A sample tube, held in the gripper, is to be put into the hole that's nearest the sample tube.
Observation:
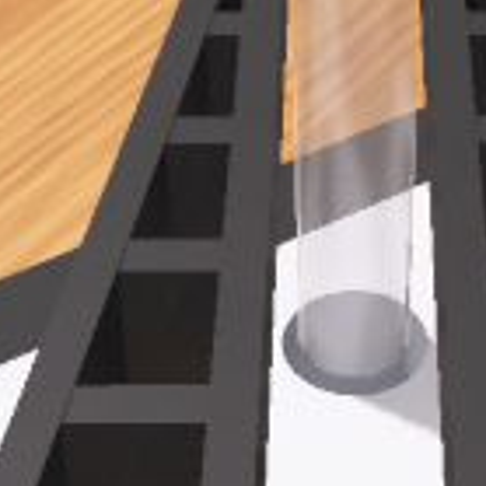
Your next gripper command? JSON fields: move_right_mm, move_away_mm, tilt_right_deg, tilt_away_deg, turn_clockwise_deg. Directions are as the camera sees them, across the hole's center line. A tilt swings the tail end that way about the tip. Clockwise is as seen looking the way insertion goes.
{"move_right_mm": 0.0, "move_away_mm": 1.1, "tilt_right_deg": 0, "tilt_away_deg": 0, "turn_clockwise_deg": 0}
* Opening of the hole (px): (355, 341)
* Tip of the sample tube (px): (354, 340)
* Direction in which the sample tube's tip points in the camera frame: [-0.01, 0.85, 0.53]
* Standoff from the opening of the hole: 0.001 m
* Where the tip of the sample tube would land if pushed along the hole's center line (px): (354, 349)
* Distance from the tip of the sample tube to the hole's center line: 0.001 m
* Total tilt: 0 degrees
